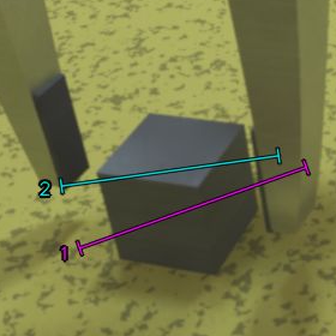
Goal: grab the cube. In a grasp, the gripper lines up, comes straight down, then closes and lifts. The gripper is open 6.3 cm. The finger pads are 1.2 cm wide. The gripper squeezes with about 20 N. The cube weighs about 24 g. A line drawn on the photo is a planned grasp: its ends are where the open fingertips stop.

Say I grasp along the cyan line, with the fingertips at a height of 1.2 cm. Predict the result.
It slips out as the fingers close.
